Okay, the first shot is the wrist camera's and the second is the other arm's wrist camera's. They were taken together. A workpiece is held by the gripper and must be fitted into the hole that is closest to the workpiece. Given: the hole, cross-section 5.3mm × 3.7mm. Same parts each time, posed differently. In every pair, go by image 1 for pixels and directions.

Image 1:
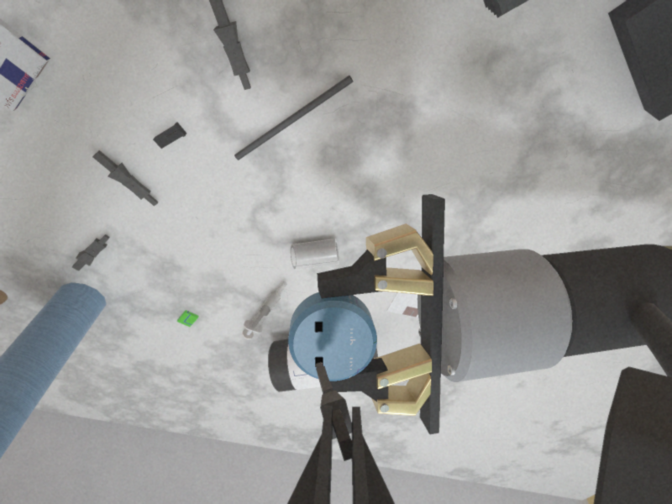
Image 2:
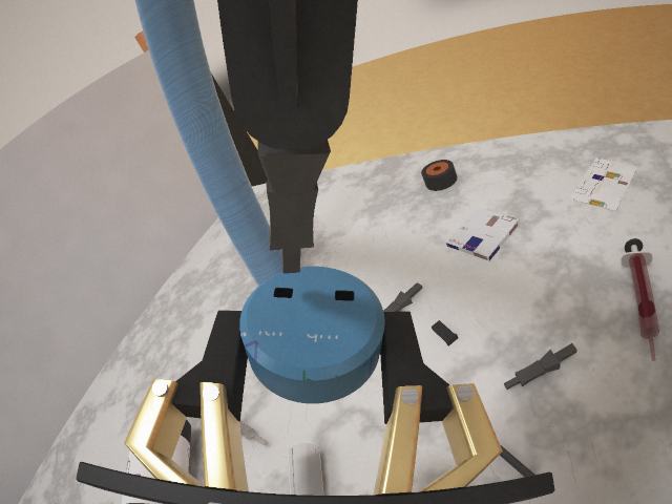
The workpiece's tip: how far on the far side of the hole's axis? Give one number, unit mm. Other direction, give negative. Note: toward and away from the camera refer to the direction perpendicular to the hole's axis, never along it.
-3
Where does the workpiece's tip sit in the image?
(319, 367)
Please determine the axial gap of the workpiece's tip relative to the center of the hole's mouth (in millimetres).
10 mm

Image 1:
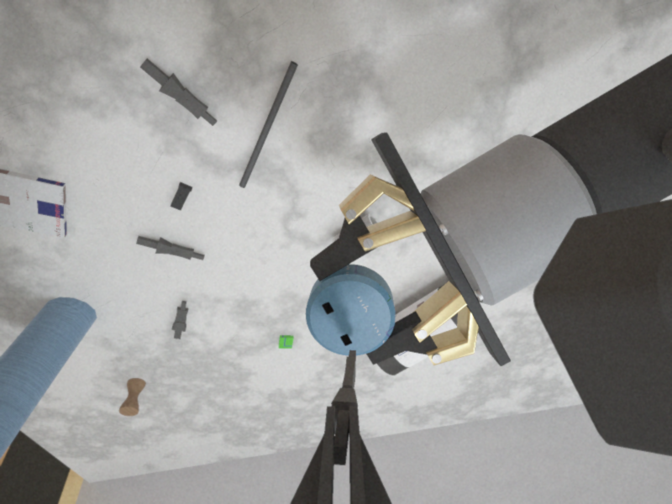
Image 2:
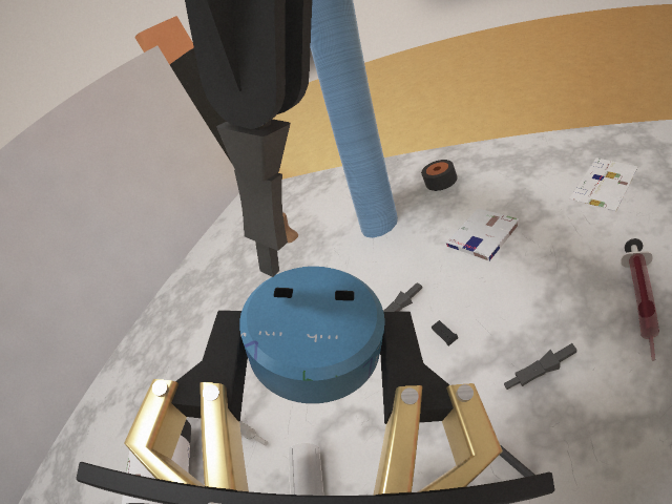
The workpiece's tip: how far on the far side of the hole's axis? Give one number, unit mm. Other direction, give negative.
1
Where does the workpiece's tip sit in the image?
(352, 354)
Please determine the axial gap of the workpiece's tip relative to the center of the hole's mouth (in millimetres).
11 mm
